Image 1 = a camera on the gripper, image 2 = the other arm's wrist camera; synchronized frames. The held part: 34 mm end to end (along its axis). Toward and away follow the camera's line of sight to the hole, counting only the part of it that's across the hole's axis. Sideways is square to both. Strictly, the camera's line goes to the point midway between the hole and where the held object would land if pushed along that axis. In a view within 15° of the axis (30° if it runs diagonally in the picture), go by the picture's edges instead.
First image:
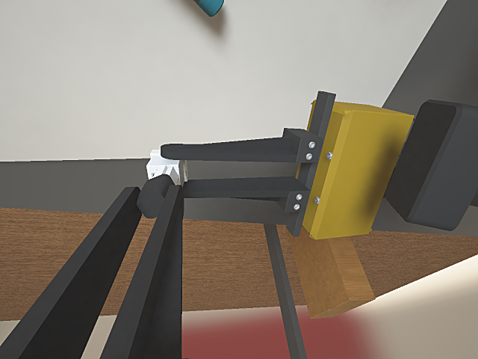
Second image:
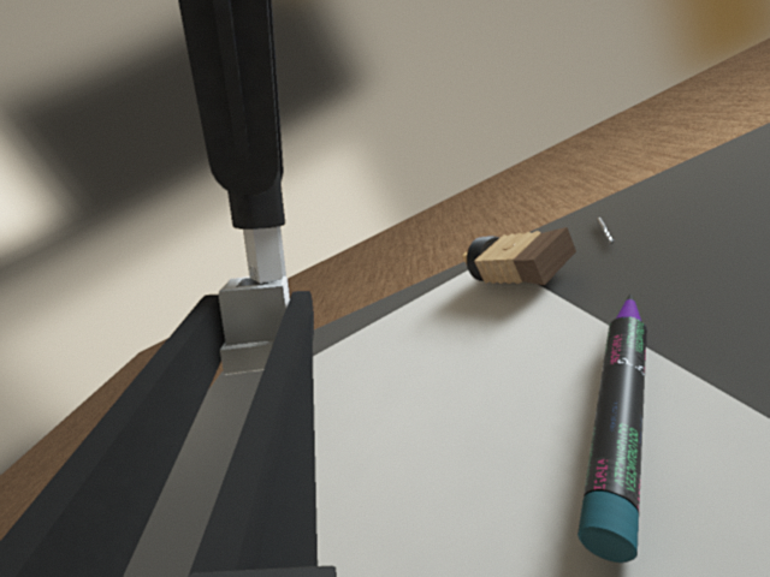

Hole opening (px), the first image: (164, 179)
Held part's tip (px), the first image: (166, 174)
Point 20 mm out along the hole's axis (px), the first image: (157, 196)
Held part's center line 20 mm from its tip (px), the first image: (159, 191)
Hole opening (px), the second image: (254, 281)
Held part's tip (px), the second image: (265, 278)
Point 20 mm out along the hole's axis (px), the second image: (245, 212)
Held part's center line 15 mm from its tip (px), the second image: (259, 227)
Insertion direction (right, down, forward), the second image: [0.06, 0.97, 0.22]
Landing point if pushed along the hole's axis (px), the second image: (265, 281)
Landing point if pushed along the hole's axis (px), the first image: (167, 173)
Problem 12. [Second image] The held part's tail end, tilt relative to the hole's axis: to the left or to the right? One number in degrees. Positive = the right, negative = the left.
0
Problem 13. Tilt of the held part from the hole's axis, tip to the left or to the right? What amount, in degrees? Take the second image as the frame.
0°
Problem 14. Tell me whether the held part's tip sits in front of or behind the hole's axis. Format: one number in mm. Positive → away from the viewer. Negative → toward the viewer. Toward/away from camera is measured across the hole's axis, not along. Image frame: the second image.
-2.4
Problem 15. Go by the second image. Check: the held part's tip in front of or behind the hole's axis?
In front
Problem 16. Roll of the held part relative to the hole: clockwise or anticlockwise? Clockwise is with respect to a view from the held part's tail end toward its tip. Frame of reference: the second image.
Anticlockwise
